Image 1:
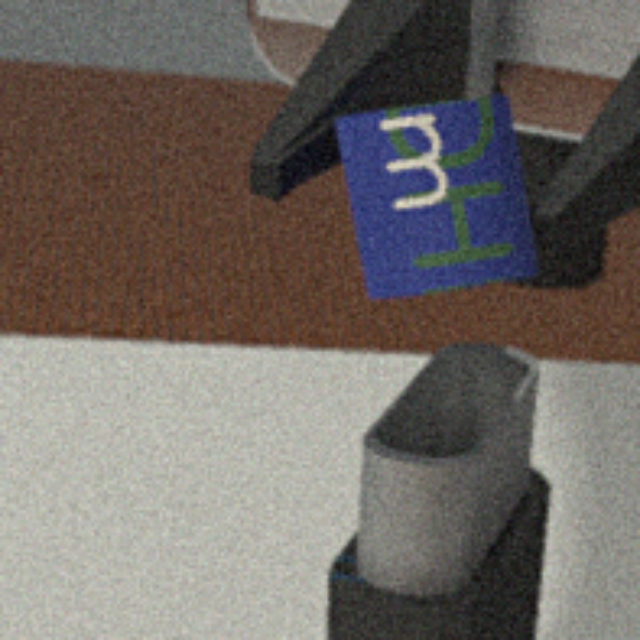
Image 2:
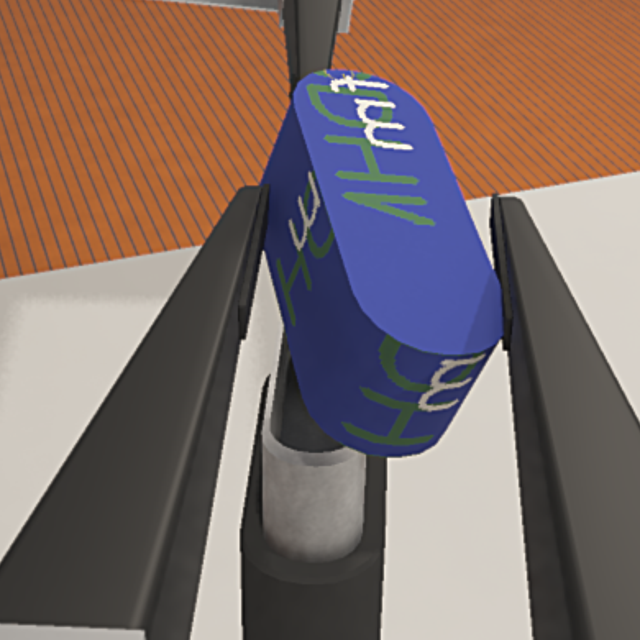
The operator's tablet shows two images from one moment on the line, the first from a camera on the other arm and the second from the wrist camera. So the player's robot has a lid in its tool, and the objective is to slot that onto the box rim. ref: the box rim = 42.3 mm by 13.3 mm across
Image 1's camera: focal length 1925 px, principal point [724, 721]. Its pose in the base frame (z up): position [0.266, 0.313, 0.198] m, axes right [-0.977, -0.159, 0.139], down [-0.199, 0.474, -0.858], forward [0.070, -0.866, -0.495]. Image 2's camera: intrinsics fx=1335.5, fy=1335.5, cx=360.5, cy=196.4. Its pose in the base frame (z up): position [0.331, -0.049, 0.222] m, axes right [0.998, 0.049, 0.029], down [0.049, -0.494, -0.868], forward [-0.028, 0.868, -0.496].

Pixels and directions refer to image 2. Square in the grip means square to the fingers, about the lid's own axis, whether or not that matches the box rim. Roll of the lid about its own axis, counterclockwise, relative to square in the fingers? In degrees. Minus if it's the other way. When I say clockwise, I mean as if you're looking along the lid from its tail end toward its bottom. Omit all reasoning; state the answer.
16.9
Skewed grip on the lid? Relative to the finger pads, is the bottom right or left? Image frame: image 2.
Left
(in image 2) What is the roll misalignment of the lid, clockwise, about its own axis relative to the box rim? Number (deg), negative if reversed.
-18.6
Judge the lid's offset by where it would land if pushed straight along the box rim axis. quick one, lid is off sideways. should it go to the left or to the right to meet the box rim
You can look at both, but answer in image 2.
to the left
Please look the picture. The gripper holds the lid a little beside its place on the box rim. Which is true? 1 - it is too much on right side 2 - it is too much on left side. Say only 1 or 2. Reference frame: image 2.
1
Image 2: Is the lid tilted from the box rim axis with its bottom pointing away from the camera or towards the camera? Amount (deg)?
Away, 11.6°
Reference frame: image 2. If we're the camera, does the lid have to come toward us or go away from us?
away from us
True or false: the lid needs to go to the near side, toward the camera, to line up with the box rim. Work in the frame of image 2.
False
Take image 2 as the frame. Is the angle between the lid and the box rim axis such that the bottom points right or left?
Left
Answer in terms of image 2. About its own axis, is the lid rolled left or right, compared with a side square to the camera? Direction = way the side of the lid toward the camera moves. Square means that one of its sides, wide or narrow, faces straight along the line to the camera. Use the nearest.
Right
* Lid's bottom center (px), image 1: [448, 279]
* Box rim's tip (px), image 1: [456, 399]
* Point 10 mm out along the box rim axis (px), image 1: [462, 319]
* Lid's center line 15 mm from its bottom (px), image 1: [425, 149]
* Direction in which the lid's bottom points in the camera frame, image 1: [0.14, 0.95, 0.29]
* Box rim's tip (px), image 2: [321, 362]
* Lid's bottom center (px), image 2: [345, 303]
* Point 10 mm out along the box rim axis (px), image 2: [322, 302]
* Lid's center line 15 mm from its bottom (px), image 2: [384, 222]
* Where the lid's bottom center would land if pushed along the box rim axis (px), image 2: [343, 384]
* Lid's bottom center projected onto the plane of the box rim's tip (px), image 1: [440, 382]
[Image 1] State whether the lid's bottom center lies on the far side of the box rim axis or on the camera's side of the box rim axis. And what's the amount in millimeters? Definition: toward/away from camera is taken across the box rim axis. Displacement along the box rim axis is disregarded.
Far side, 5.3 mm
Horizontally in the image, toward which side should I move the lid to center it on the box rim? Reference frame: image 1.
The right.
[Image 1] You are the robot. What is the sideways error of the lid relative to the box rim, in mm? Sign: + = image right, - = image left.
-2.1 mm
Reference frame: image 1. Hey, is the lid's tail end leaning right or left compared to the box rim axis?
Left
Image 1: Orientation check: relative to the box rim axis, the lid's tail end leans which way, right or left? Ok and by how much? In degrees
Left, 14.3°
